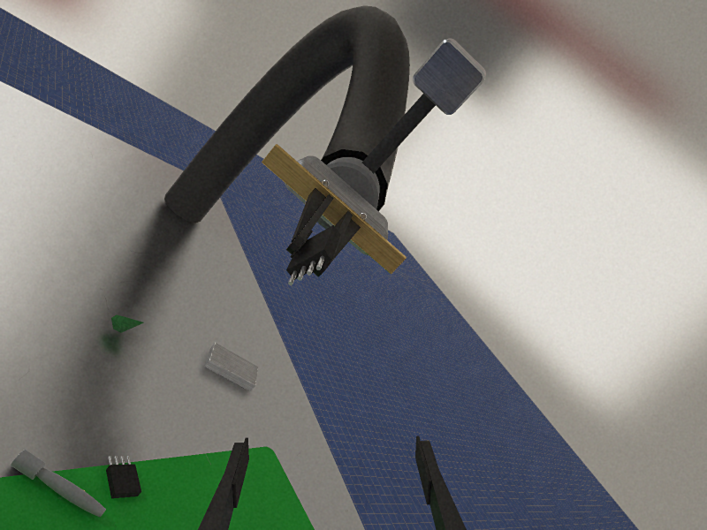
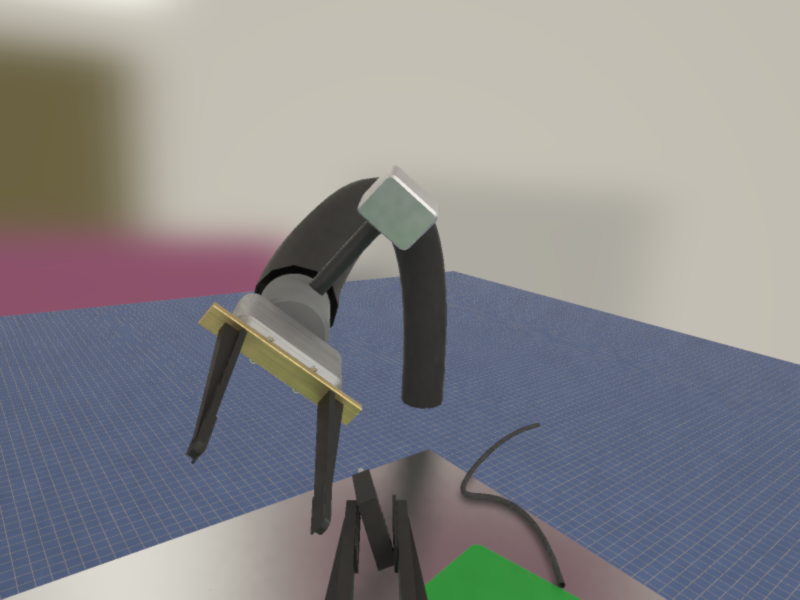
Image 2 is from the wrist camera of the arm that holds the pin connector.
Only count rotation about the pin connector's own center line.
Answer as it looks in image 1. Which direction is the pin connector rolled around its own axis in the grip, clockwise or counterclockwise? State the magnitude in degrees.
17° clockwise
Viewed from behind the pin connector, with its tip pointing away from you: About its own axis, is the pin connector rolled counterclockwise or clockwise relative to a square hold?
Counterclockwise
